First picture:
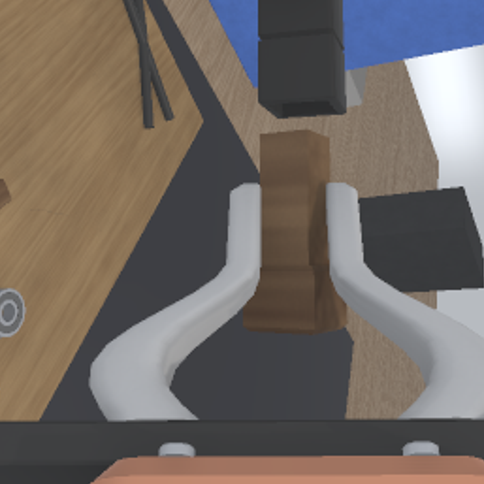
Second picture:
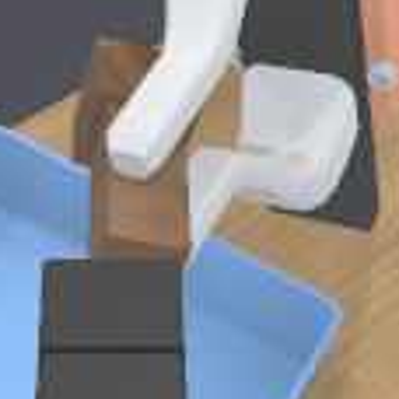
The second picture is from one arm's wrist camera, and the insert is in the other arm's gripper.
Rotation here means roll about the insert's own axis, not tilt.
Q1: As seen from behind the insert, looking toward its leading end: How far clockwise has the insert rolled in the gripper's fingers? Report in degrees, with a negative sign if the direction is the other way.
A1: -27
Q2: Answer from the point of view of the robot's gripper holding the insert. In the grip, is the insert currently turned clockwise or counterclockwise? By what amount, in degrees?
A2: counterclockwise, 27°
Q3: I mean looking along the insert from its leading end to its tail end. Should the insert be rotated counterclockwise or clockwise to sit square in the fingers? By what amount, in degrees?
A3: counterclockwise, 27°
